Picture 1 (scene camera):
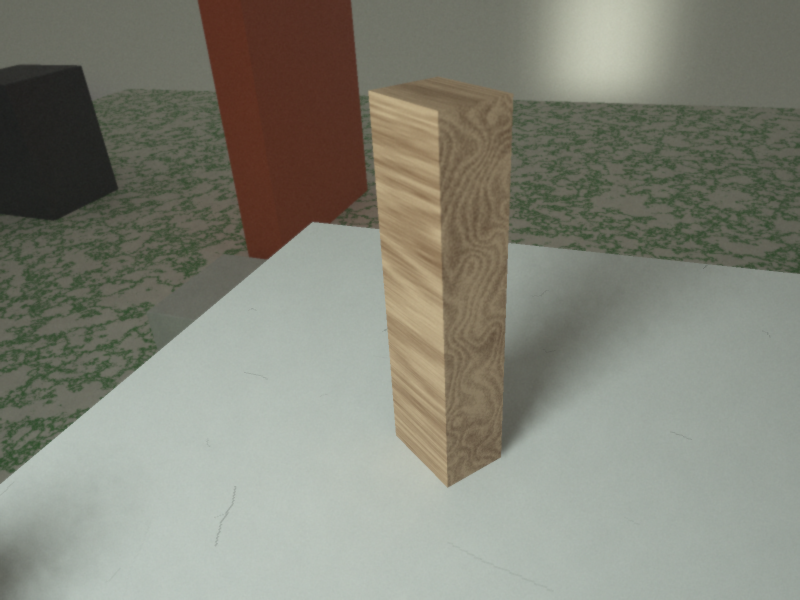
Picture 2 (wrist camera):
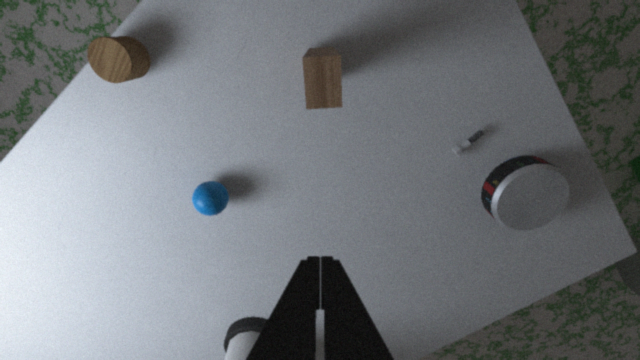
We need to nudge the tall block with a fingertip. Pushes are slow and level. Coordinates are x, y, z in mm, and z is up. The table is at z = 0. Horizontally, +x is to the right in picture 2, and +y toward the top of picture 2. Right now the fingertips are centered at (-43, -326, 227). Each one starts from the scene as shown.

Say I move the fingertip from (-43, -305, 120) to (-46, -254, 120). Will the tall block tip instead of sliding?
Yes

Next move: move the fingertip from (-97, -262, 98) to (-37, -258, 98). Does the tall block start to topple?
Yes.

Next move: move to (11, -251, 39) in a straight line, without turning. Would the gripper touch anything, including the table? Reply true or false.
true
